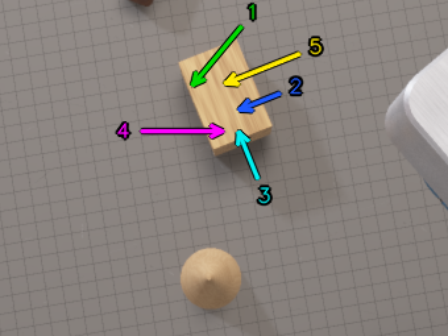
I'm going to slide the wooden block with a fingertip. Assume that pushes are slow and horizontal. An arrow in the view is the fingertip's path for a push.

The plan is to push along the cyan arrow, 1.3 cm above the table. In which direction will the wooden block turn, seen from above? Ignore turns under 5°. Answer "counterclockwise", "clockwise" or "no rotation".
no rotation
